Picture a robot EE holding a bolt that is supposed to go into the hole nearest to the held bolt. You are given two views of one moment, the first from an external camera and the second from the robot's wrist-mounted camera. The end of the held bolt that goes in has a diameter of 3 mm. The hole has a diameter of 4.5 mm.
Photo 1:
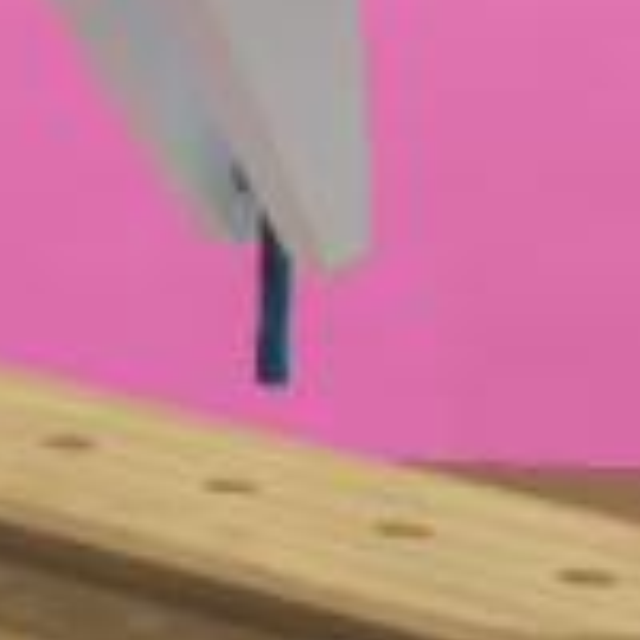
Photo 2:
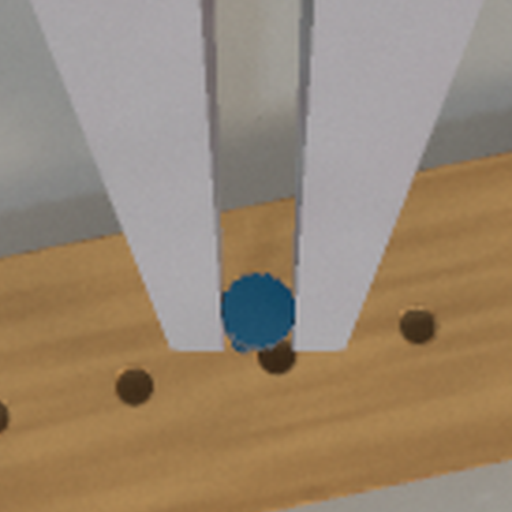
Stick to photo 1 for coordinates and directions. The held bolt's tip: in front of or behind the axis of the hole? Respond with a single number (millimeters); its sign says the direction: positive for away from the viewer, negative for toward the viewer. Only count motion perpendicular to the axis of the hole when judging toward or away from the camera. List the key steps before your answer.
Bottom at (270, 383), hole at (230, 485)
Gap along the axis ≈ 9.8 mm
Pushed straight in, it lands at (261, 497)
Its miss has a component of 9.6 px toward the viewer
Scale that way ≈ 3.08 px/mm
Offset = 9.6 / 3.08 = 3.1 mm
=> -3.1
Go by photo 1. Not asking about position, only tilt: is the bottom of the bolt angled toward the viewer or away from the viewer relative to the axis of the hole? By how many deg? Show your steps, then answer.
If it were straight, the bolt would be seen about 77° from end-on
It's seen about 79° from end-on
Its top leans 79 - 77 = 2° away from the viewer, so its bottom points toward the viewer
=> toward, 2 degrees
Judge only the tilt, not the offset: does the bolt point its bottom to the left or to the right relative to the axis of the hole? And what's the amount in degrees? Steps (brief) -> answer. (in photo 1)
Bottom at (270, 383)
10 mm back along its center line: (275, 263)
If it were straight, that would be at (280, 264)
The difference has a component of 6.0 px to the left
At about 12.22 px/mm, that's 6.0 / 12.22 = 0.5 mm
Its top leans asin(0.5 / 10) = 3° that way, so its bottom points to the right
=> right, 3 degrees
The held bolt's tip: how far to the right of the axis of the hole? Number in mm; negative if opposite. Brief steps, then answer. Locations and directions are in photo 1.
Bottom at (270, 383), hole at (230, 485)
Gap along the axis ≈ 9.8 mm
Pushed straight in, it lands at (261, 497)
Its miss has a component of 31.1 px to the right
Scale that way ≈ 12.02 px/mm
Offset = 31.1 / 12.02 = 2.6 mm
=> +2.6
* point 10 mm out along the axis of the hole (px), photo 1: (240, 369)
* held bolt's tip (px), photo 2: (243, 340)
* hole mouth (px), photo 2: (277, 355)
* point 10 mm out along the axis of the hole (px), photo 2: (280, 342)
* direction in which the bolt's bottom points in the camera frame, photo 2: [-0.10, 0.07, 0.99]
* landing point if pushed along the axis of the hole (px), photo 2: (243, 352)
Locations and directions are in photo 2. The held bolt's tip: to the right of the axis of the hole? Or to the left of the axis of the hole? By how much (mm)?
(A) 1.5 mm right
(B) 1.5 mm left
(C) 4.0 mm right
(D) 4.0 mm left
D
